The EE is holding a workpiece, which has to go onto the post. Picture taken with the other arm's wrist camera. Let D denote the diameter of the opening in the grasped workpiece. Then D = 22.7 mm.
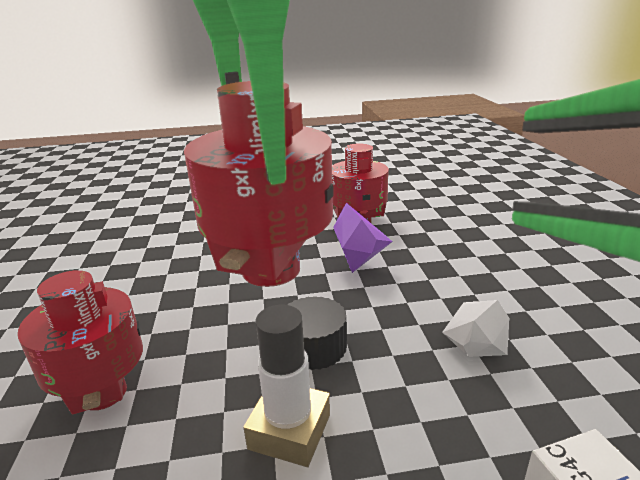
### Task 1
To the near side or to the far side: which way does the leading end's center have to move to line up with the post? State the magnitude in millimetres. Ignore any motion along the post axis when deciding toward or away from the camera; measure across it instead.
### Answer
near side, 4.8 mm

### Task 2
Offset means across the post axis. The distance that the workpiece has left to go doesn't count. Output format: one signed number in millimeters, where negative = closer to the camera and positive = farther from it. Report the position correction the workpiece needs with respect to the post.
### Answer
-4.8

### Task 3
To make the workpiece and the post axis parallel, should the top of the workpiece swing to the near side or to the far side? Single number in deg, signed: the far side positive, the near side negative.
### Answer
0.8

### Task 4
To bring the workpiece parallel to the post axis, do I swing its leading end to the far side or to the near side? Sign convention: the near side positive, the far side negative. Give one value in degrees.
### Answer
0.8

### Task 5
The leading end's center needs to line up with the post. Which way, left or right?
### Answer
right

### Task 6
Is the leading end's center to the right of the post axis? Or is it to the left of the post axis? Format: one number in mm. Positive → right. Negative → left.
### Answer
-1.3

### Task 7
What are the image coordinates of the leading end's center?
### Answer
(271, 270)

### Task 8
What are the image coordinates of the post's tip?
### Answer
(278, 318)

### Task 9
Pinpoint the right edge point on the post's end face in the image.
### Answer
(301, 315)

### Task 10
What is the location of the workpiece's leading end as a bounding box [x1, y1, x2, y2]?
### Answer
[242, 255, 300, 287]

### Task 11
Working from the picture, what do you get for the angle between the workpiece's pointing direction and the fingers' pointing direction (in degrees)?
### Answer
4.3 degrees

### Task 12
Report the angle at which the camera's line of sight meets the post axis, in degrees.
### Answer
52.7 degrees

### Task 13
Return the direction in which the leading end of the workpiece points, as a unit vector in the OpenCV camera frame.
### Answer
[0.03, 0.88, 0.48]

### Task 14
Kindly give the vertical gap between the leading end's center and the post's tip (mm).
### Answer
24.0 mm

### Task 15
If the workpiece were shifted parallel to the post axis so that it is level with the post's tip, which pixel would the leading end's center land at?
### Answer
(275, 312)

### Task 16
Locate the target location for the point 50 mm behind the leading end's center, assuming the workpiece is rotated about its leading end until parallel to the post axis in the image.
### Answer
(260, 166)

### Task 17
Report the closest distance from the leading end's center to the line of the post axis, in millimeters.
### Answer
5.0 mm

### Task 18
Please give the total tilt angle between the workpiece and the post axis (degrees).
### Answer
0.9 degrees
